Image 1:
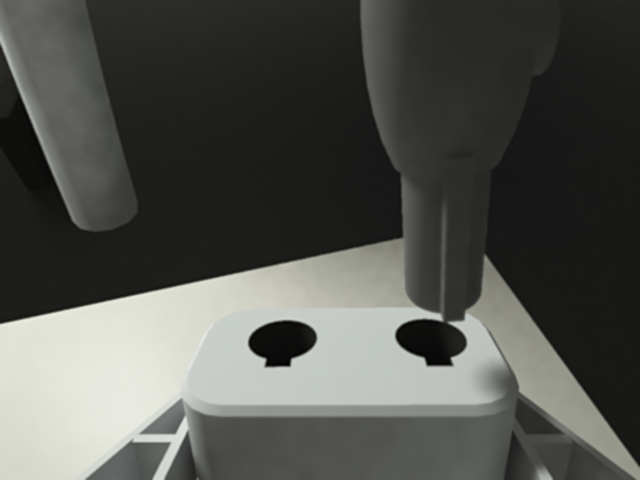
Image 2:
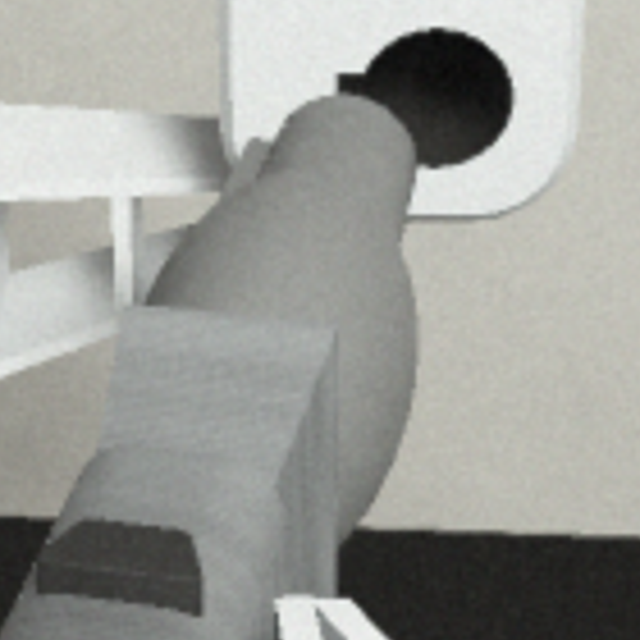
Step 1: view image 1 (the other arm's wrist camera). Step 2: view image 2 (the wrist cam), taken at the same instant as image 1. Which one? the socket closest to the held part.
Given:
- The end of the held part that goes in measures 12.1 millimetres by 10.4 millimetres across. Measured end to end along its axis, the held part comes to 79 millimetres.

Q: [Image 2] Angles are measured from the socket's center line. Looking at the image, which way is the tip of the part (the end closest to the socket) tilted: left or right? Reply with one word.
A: right
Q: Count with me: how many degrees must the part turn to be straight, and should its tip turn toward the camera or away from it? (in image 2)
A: 6 degrees, toward the camera.
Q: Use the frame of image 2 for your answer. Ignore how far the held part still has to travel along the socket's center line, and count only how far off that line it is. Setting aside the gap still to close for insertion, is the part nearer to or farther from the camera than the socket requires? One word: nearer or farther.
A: nearer
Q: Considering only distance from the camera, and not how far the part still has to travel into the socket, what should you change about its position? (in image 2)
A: Move it farther from the camera
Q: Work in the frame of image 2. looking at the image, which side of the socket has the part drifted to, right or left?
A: left
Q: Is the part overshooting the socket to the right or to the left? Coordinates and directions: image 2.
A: left
